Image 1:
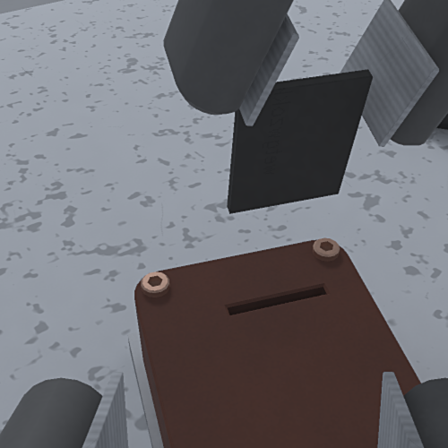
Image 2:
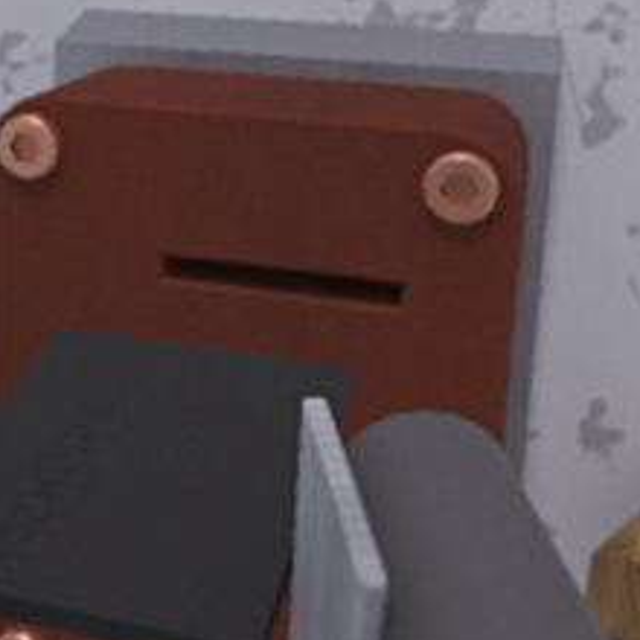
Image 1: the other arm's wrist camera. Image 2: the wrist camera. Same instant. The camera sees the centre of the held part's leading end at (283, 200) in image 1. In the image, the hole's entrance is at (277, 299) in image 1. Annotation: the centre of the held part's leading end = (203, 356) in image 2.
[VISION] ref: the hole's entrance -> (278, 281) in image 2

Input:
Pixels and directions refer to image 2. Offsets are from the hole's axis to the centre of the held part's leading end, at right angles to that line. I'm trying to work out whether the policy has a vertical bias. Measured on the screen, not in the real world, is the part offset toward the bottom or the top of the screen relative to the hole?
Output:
Top
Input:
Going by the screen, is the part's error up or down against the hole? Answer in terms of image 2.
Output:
The error is up on the screen.
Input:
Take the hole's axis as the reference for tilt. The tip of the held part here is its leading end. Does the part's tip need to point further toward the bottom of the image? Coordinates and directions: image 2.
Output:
Yes
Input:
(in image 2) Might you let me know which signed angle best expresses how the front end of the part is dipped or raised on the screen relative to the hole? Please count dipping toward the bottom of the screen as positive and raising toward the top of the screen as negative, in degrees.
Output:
-10°
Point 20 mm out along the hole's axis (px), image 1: (283, 239)
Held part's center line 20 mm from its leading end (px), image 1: (296, 131)
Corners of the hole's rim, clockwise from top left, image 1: (226, 306), (323, 285), (327, 292), (229, 314)
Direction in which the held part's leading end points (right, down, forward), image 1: [-0.09, 0.58, 0.81]
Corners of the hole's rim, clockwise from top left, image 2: (162, 255), (402, 285), (400, 309), (162, 278)
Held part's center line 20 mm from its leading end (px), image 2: (122, 500)
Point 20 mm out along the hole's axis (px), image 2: (229, 344)
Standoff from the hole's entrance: 29.3 mm
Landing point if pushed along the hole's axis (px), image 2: (280, 261)
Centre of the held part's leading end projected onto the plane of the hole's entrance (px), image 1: (275, 292)
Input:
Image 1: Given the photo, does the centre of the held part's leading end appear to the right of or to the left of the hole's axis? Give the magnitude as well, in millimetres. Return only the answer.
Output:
0.7 mm left
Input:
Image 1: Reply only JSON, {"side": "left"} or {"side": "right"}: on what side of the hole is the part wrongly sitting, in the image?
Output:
{"side": "left"}
